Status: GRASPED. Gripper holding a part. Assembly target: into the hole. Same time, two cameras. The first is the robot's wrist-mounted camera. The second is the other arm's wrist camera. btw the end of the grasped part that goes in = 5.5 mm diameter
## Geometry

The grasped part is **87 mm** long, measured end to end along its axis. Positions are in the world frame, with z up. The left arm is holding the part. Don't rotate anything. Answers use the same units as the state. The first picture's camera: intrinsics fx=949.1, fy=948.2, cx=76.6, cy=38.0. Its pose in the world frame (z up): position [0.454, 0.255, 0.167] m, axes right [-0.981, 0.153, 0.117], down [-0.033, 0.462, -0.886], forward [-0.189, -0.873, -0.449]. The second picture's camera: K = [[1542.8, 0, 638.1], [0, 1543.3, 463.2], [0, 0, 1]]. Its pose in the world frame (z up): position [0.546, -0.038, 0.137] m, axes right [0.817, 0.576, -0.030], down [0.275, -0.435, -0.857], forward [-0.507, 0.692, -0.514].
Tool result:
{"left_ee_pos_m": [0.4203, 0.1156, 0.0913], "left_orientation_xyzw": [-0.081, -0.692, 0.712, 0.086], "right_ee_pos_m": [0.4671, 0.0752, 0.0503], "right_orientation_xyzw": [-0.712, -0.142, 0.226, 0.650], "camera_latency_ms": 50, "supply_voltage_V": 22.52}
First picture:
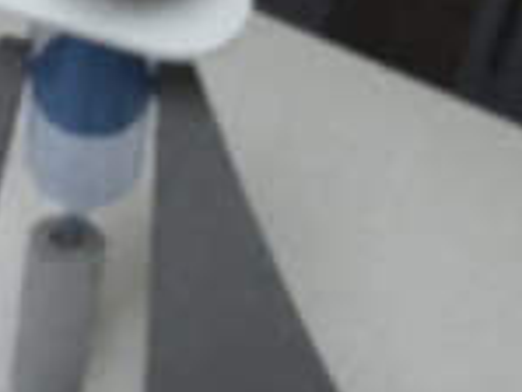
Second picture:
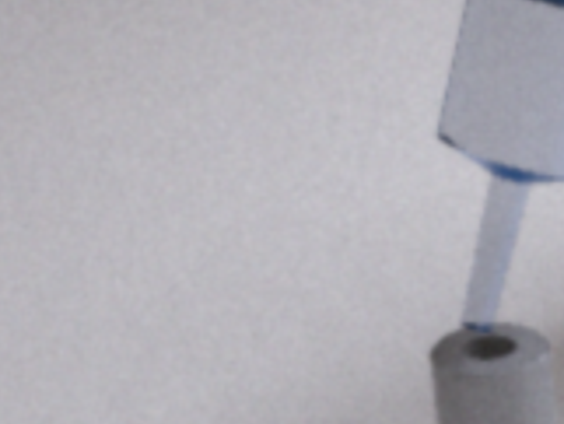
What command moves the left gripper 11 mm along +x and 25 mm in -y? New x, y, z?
[0.4313, 0.0906, 0.0913]
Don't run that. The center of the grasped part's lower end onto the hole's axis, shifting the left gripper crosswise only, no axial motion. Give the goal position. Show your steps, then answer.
Now at [0.4203, 0.1156, 0.0913]
Move by [0.0014, 0.0008, 0.0000]
x: 0.4203 + 0.0014 = 0.4217
y: 0.1156 + 0.0008 = 0.1164
z: 0.0913 + 0.0000 = 0.0913
Answer: [0.4217, 0.1164, 0.0913]
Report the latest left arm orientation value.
[-0.081, -0.692, 0.712, 0.086]
